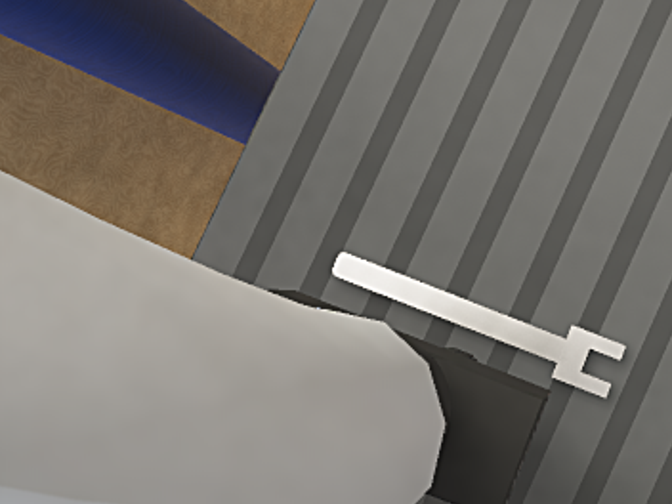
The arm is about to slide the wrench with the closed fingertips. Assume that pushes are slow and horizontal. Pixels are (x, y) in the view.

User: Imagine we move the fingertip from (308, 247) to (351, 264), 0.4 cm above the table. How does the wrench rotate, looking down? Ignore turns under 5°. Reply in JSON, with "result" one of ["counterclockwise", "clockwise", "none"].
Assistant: {"result": "none"}
